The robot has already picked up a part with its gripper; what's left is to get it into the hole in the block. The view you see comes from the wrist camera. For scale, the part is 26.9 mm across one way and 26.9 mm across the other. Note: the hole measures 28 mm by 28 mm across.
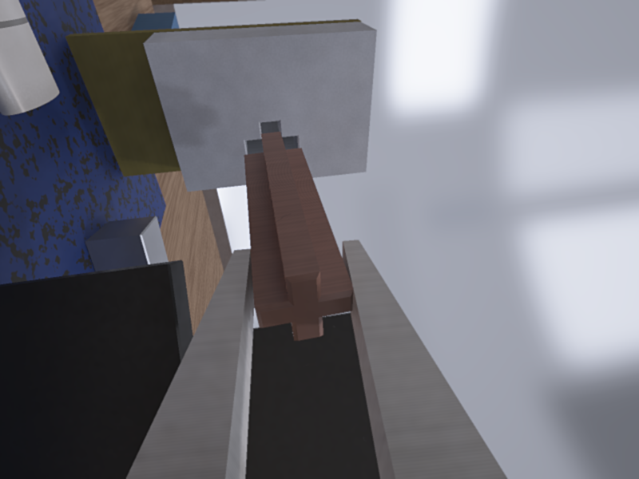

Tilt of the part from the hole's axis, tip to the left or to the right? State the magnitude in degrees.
left, 1°

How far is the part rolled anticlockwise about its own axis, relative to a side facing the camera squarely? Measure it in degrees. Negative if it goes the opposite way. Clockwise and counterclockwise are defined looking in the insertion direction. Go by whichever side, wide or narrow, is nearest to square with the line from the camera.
-4

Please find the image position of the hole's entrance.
x=272, y=147

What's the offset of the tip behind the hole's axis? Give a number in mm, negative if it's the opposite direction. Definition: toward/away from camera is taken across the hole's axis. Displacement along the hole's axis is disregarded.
-6.0

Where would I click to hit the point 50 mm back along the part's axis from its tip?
x=287, y=219

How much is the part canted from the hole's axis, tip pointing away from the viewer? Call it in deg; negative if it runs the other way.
0

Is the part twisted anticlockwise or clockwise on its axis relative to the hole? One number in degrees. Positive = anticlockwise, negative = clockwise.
1

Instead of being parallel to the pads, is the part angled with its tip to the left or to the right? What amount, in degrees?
left, 6°

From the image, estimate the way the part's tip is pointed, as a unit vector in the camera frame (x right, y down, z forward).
[-0.19, -0.61, 0.77]

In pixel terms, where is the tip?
x=273, y=158

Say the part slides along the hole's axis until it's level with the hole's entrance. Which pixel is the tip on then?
x=269, y=137

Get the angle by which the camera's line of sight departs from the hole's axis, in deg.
25°

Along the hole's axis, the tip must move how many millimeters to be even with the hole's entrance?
25.8 mm

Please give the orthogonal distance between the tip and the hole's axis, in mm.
6.1 mm
